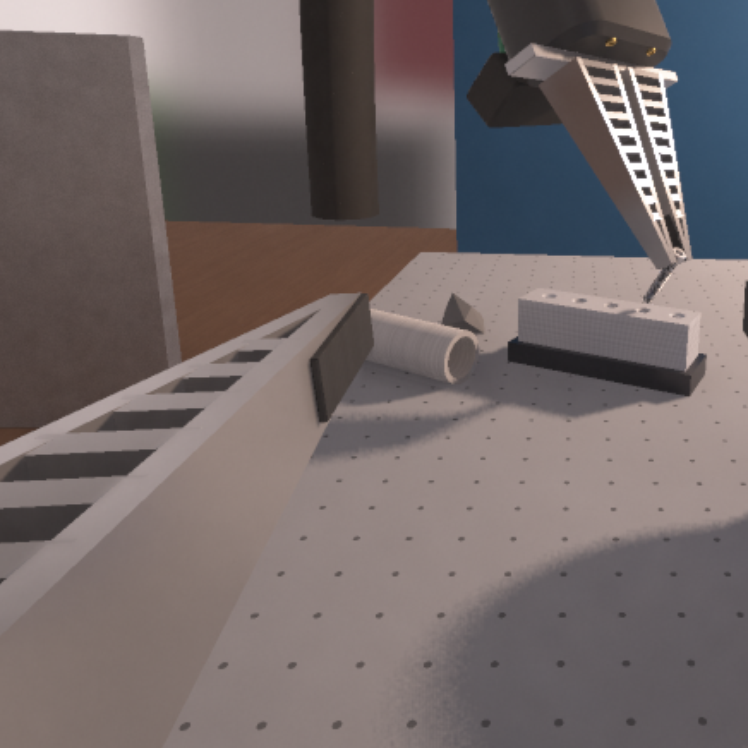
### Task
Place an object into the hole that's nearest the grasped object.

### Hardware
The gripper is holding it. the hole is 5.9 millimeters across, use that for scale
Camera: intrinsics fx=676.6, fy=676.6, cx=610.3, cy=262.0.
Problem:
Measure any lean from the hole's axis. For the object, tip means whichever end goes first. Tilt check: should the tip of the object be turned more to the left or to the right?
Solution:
right

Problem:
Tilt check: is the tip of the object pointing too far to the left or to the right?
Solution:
left

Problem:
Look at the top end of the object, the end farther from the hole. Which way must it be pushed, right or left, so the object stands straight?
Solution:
Left

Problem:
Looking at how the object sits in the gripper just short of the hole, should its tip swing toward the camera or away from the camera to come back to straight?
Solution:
Its tip should swing 21.7° toward the camera.

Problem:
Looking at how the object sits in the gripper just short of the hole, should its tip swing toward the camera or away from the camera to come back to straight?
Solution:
Its tip should swing 21.7° toward the camera.
